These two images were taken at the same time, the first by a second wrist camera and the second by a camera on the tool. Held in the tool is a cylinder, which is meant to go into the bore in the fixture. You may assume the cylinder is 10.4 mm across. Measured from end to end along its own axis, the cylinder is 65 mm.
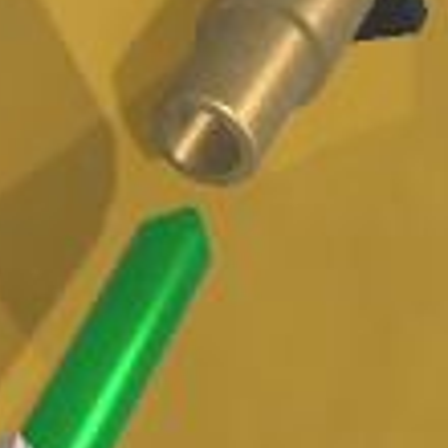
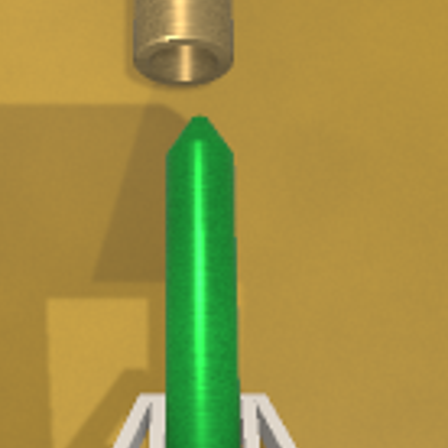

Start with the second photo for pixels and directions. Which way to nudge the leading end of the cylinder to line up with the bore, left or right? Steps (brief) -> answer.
Tip at (199,120), bore at (183,63)
Gap along the axis ≈ 11.3 mm
Pushed straight in, it lands at (199,54)
Its miss has a component of 15.6 px right
Scale that way ≈ 6.34 px/mm
Offset = 15.6 / 6.34 = 2.5 mm
So: left

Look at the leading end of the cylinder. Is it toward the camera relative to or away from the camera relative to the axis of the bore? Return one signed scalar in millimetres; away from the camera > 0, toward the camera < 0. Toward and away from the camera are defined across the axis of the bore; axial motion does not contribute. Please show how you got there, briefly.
The second photo: tip at (199,120), bore at (183,63)
The first photo: tip at (191,214), bore at (202,143)
Let g be the gap along the axis, d the offset away from the second photo's camera, and s the offset to the right in the second photo
s ≈ 2.5 mm
In the second photo it looks 8.4 mm out along the axis: 0.87 g + 0.49 d = 8.4
In the first photo it looks 3.8 mm across the axis (right is positive): -0.65 d + 0.76 s = 3.8
Solving: g = 11.3 mm, d = -2.9 mm
So: -2.9

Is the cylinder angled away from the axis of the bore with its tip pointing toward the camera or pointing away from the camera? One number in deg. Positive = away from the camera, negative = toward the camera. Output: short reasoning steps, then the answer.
If it were straight, the cylinder would be seen about 65° from end-on
It's seen about 61° from end-on
Its back end leans 65 - 61 = 4° toward the camera, so its tip points away from the camera
So: 4
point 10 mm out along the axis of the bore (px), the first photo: (169,194)
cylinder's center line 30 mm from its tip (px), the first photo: (93,391)
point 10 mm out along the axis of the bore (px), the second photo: (183,121)
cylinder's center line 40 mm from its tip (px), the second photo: (202,376)
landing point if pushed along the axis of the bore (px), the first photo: (227,156)

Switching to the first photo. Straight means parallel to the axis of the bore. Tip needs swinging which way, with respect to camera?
Toward the camera.

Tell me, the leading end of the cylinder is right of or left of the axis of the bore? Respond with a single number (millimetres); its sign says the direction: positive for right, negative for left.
3.8

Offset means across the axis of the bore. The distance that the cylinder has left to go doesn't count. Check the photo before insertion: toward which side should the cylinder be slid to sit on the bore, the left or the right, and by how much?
The left, 3.8 mm
